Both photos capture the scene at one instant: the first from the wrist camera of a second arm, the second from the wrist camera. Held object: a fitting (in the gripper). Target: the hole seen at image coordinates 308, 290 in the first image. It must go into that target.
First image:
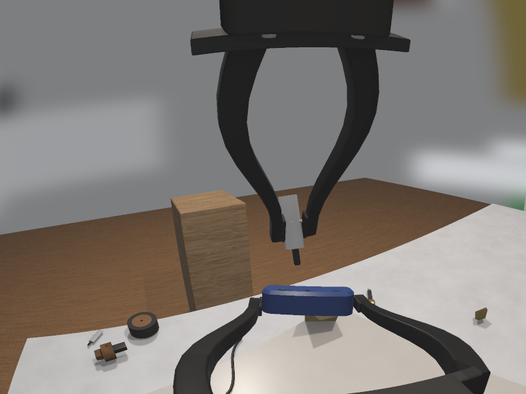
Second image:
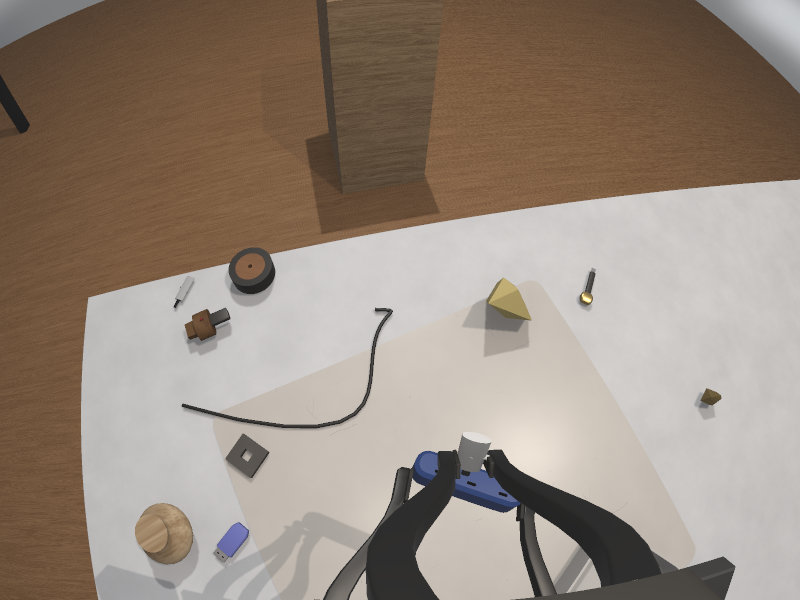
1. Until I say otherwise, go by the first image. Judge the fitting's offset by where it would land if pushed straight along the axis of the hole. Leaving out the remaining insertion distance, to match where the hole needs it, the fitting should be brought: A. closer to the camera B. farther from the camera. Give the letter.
B
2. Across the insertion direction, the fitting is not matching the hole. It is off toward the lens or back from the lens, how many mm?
Toward the lens, 3.0 mm.
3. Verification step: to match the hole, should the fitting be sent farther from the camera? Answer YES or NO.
YES
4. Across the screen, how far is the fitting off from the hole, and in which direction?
7.6 mm to the left
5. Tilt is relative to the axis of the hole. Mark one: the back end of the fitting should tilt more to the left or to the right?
right
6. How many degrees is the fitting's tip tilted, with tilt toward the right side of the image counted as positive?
8°
